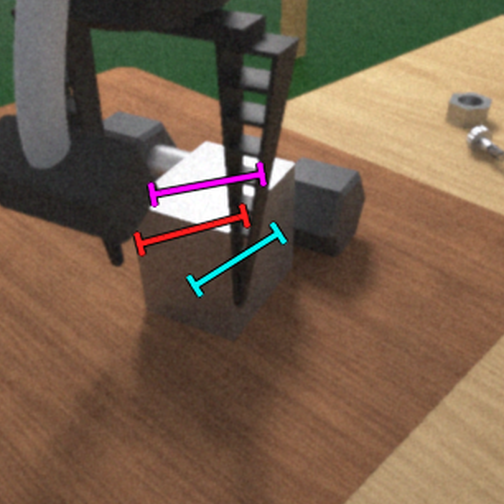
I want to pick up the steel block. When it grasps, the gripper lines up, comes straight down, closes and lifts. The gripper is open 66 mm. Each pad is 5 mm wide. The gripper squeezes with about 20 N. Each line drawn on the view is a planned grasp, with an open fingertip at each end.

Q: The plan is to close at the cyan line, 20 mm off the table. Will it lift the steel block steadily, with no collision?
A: No.
